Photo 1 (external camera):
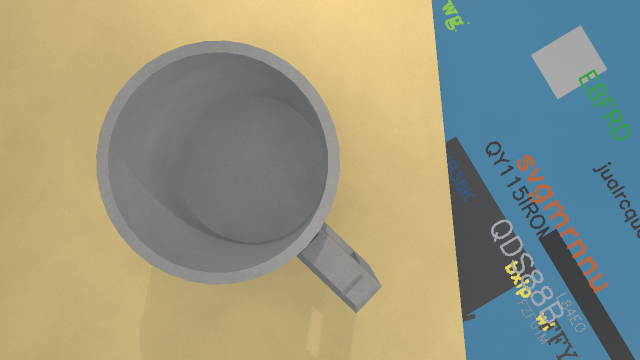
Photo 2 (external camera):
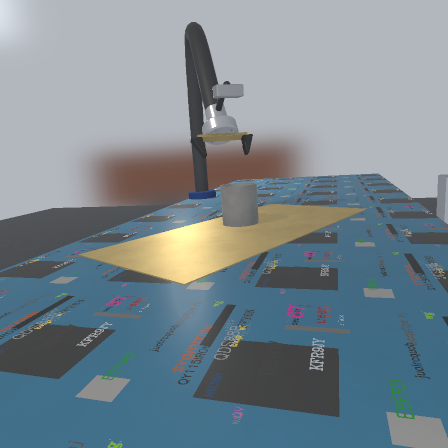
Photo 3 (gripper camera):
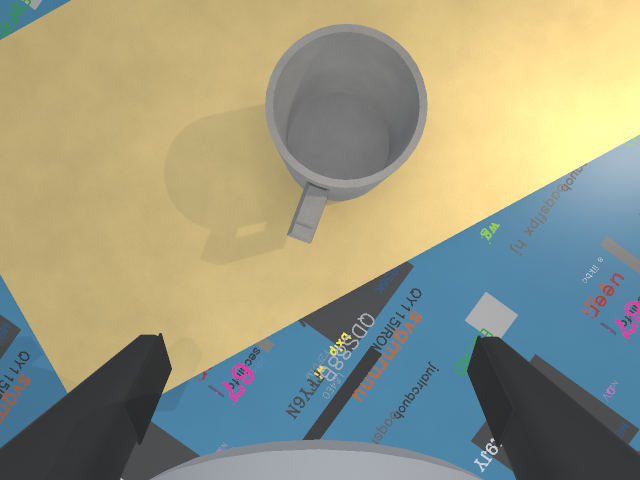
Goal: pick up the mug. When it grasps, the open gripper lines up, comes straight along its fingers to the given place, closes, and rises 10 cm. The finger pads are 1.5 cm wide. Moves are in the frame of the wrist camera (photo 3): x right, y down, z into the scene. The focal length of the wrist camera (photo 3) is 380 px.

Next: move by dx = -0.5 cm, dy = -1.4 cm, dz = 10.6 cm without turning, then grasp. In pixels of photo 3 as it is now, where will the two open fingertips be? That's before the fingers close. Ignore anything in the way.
(232, 273) and (389, 274)

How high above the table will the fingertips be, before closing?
2.9 cm

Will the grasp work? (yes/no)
no
